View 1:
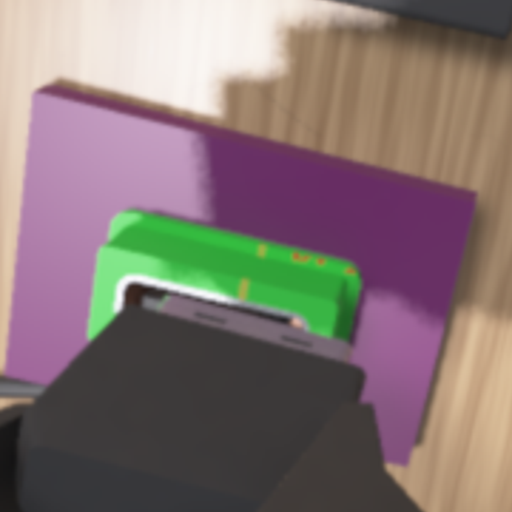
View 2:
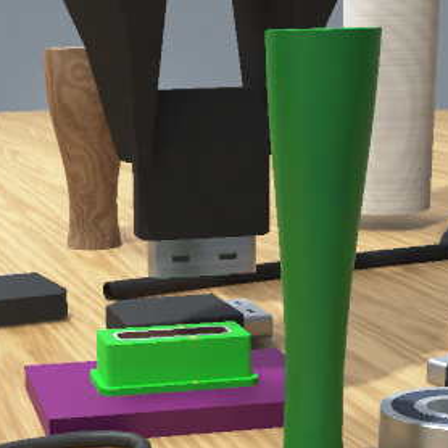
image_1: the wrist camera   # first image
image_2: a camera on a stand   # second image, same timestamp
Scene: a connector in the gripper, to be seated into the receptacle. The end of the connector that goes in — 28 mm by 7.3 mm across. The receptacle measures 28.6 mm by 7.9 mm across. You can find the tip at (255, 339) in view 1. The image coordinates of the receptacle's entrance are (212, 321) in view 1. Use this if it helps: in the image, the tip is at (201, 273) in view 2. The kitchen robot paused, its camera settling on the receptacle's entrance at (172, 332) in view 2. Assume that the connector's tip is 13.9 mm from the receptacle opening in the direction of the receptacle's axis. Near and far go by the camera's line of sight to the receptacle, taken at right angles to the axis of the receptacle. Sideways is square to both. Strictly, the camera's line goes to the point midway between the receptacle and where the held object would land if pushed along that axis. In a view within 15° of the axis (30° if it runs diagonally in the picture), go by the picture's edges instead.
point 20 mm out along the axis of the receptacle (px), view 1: (174, 377)
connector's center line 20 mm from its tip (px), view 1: (220, 400)
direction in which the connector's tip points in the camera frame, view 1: [0.00, -0.34, 0.94]
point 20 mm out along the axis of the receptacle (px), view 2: (171, 256)
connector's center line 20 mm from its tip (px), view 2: (201, 195)
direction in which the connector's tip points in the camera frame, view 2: [0.03, 0.96, 0.28]
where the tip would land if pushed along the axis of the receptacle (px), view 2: (201, 325)
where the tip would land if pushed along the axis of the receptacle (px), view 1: (276, 303)
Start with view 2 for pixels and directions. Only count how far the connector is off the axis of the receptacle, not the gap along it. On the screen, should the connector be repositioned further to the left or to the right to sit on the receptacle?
It should be repositioned further to the left.
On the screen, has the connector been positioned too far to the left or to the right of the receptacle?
It has been positioned too far to the right.
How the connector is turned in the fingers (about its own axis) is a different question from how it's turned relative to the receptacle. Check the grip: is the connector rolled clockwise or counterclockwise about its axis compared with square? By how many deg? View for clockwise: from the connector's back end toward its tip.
clockwise, 16.8 degrees
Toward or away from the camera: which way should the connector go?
Toward the camera
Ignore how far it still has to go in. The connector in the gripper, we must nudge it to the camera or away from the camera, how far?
To the camera, 8 mm.
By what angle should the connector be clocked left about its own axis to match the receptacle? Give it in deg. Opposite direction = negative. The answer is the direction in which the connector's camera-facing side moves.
-2.1
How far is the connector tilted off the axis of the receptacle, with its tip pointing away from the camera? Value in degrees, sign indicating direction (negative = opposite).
-1.4
